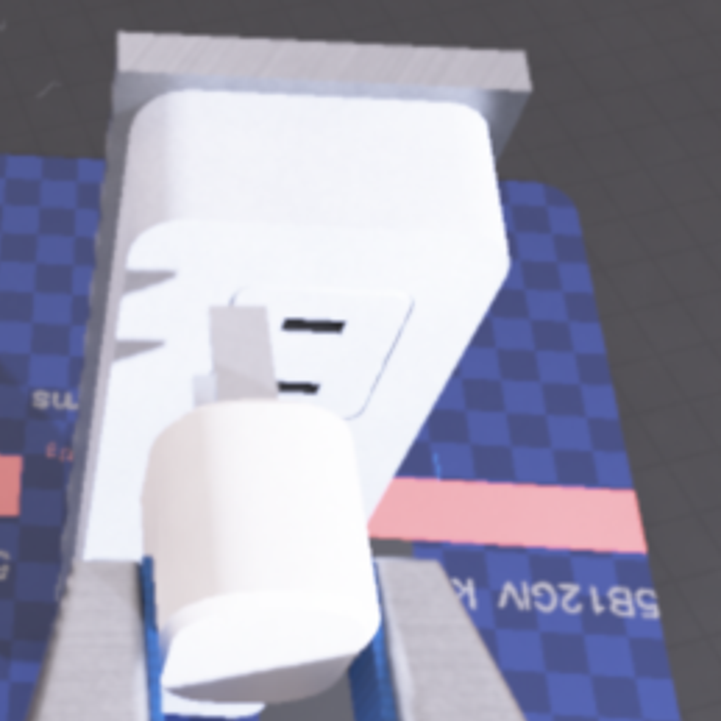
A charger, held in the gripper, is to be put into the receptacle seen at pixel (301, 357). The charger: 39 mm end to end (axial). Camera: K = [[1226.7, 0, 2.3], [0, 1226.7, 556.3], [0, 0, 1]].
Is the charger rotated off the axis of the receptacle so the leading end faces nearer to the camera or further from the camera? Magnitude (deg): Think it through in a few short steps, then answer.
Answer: Leading end at [226, 342]
30 mm back along its center line: [251, 582]
If it were straight, that would be at [234, 581]
The difference has a component of 2.2 px further from the camera
At about 4.4 px/mm, that's 2.2 / 4.4 = 0.5 mm
Its rear end leans asin(0.5 / 30) = 1° that way, so its leading end points nearer to the camera
Answer: Nearer, 1°
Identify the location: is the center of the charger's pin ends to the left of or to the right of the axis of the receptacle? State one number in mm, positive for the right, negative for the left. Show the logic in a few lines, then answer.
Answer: Leading end at [226, 342], receptacle at [301, 357]
Gap along the axis ≈ 8.4 mm
Pushed straight in, it lands at [225, 283]
Its miss has a component of 72.6 px to the left
Scale that way ≈ 8.53 px/mm
Offset = 72.6 / 8.53 = 8.5 mm
Answer: -8.5
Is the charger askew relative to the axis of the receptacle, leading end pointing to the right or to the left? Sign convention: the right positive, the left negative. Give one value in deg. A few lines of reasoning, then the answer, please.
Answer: Leading end at [226, 342]
30 mm back along its center line: [251, 582]
If it were straight, that would be at [234, 581]
The difference has a component of 17.2 px to the right
At about 10.06 px/mm, that's 17.2 / 10.06 = 1.7 mm
Its rear end leans asin(1.7 / 30) = 3° that way, so its leading end points to the left
Answer: -3
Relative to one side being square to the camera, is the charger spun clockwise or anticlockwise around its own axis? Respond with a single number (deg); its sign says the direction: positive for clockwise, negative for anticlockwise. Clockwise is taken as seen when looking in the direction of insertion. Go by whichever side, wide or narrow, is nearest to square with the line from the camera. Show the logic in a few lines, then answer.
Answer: Across its leading end, its midline runs from [198, 342] to [254, 342]
Square to the camera, that would run from [198, 346] to [255, 338]
So it's rolled about 13° clockwise
Answer: +13
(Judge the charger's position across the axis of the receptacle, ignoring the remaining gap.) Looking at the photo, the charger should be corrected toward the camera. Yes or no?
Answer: No
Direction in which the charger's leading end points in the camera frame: [0.00, -0.89, 0.46]
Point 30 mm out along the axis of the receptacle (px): [315, 572]
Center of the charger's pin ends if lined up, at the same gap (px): [304, 414]
